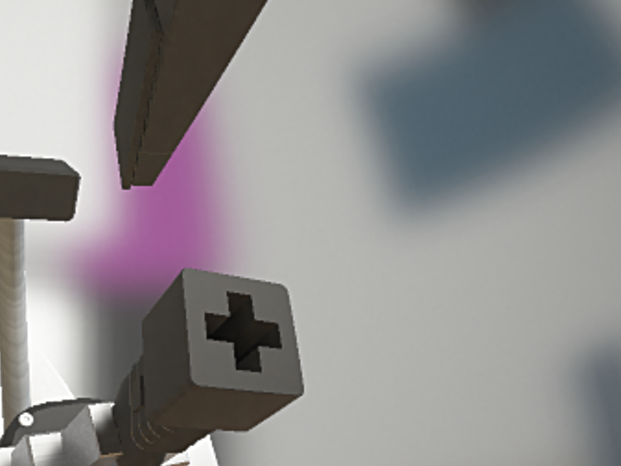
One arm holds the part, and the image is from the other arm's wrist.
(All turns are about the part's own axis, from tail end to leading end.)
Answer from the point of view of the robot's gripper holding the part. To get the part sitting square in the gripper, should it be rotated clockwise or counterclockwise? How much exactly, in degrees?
14° clockwise

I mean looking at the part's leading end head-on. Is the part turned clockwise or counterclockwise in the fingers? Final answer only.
Clockwise

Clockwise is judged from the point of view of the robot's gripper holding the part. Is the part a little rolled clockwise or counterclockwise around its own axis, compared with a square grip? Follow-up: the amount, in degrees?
14° counterclockwise
